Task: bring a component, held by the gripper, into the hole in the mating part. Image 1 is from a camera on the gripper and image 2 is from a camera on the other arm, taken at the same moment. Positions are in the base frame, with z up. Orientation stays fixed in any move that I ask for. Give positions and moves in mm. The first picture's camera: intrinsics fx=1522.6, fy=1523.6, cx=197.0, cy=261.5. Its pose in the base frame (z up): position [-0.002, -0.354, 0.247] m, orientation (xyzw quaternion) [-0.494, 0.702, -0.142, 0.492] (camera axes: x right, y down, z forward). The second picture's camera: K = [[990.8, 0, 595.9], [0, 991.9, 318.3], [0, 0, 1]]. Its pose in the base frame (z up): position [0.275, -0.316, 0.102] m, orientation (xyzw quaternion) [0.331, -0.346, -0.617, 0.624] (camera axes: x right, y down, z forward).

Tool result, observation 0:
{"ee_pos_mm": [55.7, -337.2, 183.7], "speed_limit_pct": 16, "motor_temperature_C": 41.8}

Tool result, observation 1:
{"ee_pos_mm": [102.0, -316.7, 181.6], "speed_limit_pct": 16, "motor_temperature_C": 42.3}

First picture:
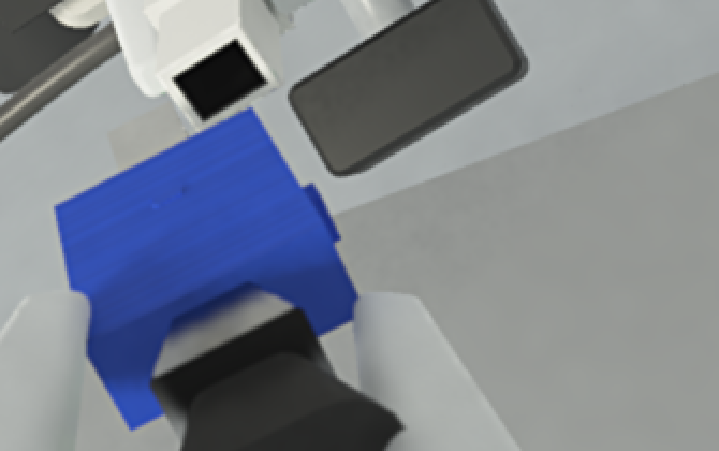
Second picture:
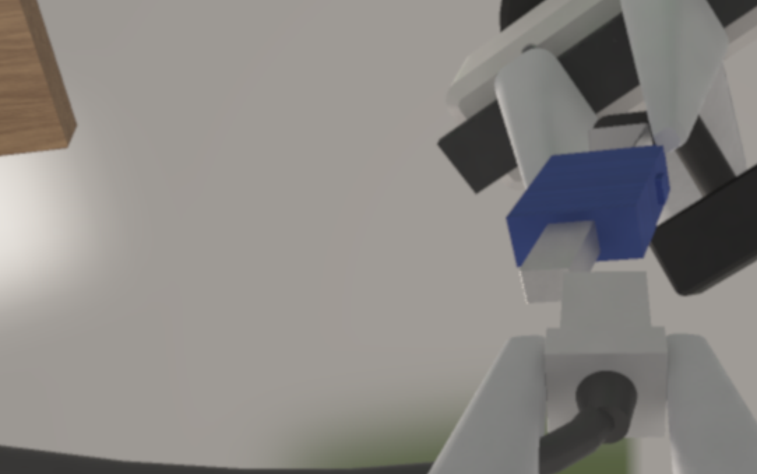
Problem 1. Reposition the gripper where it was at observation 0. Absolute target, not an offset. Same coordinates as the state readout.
[55.7, -337.2, 183.7]

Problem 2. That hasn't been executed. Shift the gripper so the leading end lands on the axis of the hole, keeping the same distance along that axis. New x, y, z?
[101.9, -325.4, 180.5]

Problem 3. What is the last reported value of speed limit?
16%

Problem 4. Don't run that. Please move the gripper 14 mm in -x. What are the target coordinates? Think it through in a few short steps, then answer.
Now at [102.0, -316.7, 181.6]
Move by [-14.0, 0.0, 0.0]
x: 102.0 - 14.0 = 88.0
y: -316.7 + 0.0 = -316.7
z: 181.6 + 0.0 = 181.6
=> [88.0, -316.7, 181.6]
